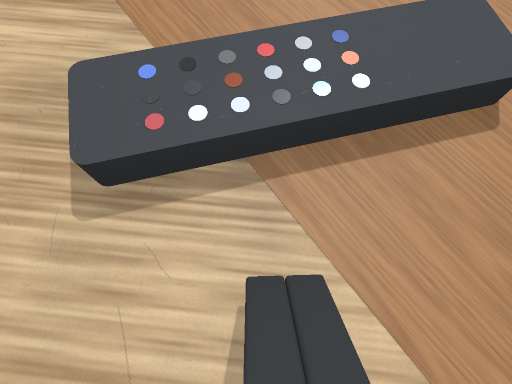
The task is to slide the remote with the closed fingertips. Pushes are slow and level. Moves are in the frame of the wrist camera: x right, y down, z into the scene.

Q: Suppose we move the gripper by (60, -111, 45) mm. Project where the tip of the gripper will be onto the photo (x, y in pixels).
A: (401, 24)

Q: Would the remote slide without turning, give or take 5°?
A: No.
